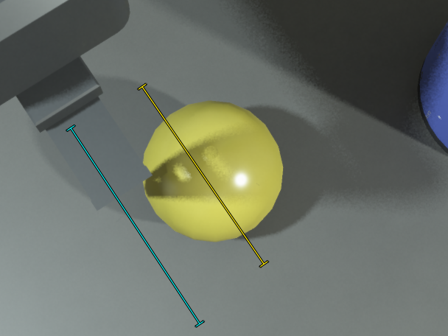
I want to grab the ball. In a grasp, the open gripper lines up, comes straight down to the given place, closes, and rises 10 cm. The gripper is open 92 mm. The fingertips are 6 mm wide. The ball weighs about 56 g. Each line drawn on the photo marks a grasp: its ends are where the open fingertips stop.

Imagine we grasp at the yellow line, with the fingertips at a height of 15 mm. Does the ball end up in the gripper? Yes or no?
Yes
